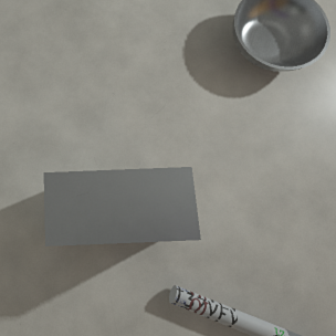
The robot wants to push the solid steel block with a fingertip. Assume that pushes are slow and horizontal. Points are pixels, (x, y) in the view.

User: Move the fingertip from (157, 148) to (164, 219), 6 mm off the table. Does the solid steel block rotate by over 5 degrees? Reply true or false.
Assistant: true

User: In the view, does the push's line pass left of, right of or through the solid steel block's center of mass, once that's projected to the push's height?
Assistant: Right of it

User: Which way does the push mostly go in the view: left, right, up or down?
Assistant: down
